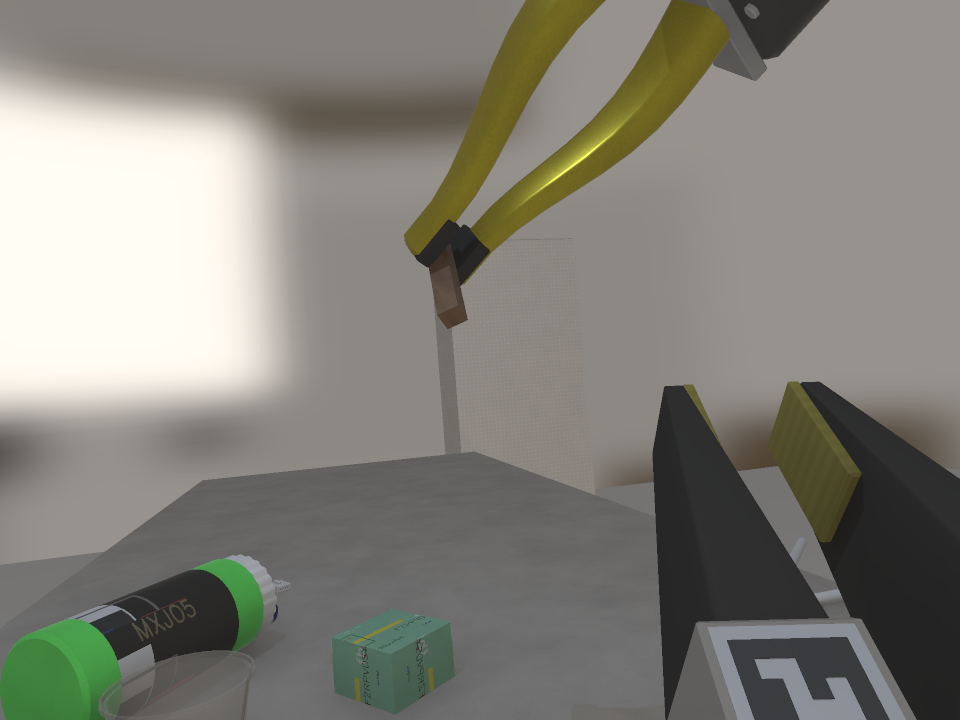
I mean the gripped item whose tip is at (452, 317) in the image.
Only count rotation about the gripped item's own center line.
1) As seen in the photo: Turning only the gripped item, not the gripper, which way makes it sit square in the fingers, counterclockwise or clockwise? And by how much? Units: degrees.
counterclockwise, 19°
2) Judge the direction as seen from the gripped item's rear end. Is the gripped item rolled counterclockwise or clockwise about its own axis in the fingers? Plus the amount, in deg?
counterclockwise, 19°
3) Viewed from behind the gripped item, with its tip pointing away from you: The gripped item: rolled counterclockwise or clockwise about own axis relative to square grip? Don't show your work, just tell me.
counterclockwise
